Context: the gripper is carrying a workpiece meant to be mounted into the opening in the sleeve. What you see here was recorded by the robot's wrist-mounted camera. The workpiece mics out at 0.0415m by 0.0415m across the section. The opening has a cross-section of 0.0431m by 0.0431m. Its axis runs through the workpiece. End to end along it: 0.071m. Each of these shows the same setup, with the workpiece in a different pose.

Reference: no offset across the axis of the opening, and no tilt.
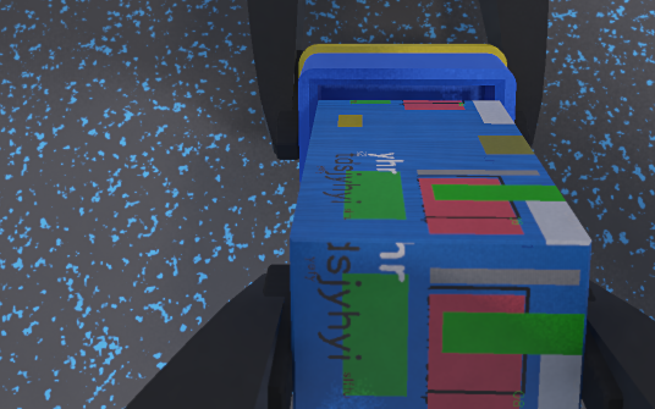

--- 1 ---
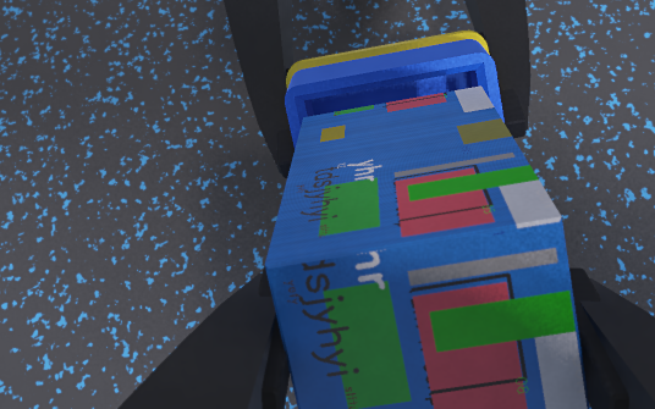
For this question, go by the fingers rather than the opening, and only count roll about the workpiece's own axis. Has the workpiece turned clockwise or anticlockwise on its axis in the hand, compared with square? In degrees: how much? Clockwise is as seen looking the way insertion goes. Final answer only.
anticlockwise, 10.7°
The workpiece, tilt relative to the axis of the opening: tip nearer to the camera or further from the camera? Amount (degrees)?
0.0°
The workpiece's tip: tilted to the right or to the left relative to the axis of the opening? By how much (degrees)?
right, 0.2°
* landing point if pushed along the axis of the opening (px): (404, 167)

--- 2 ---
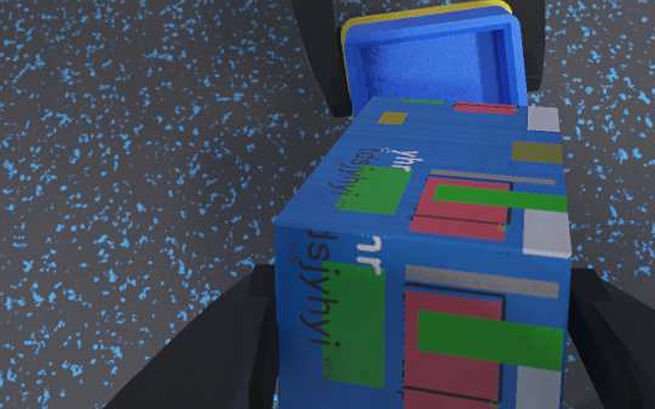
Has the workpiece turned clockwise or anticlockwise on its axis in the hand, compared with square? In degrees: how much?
0.0°
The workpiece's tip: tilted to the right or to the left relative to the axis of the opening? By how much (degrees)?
right, 12.0°
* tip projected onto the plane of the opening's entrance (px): (437, 119)

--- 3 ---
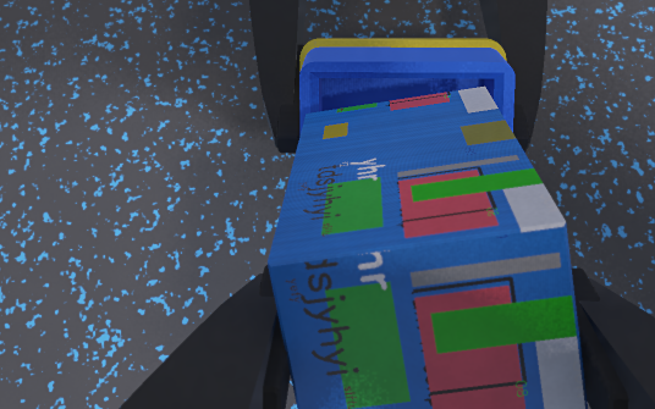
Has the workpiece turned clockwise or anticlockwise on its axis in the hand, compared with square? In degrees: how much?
anticlockwise, 9.3°
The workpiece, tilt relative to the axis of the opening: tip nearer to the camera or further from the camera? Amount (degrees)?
nearer, 0.4°
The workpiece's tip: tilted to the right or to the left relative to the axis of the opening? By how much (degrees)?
right, 0.3°
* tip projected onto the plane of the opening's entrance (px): (405, 167)

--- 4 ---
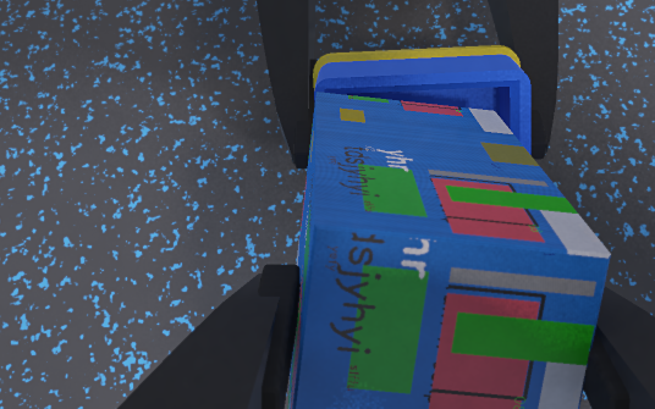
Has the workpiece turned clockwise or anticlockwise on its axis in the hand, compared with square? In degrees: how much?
clockwise, 7.1°
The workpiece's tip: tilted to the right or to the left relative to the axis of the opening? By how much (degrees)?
left, 3.3°
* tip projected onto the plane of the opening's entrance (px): (392, 170)

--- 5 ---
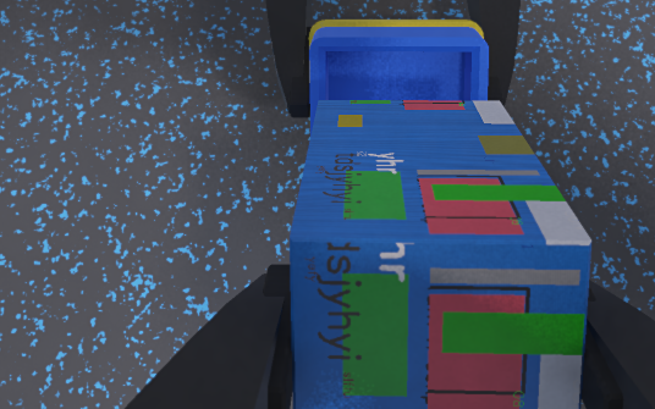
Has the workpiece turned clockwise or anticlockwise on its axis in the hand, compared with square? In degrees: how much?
0.0°
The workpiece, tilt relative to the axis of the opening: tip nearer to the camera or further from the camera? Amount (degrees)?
0.0°
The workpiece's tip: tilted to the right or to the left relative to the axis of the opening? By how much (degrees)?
0.0°
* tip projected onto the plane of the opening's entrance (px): (397, 123)
